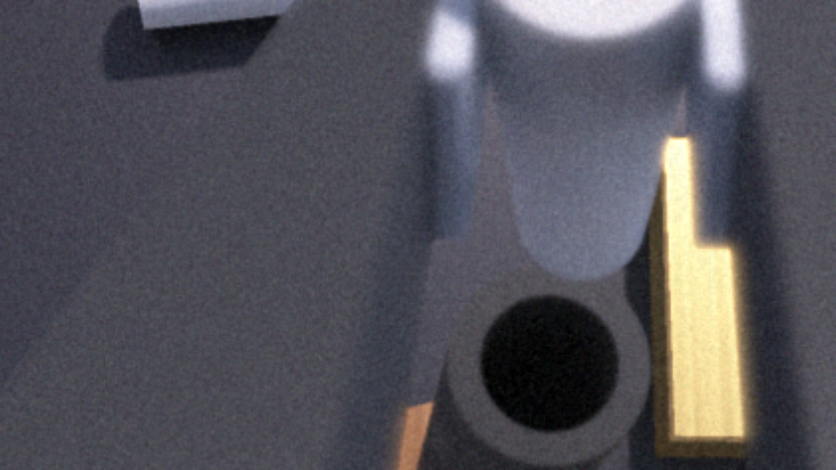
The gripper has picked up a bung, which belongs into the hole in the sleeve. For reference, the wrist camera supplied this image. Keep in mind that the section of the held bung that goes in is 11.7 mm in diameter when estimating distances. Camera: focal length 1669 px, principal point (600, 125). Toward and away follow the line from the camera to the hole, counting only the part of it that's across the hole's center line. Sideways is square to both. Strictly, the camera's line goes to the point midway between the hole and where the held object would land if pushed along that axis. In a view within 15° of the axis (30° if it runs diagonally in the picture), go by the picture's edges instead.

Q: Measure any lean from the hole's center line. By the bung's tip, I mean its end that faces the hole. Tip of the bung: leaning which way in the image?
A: Right
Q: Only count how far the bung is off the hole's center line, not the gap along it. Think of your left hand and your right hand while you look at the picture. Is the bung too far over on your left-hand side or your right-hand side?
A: It's too far over on the left-hand side.
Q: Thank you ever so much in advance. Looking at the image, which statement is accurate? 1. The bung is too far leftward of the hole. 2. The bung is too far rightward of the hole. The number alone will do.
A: 1
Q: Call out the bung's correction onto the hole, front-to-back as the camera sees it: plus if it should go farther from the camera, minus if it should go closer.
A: -5.3 mm
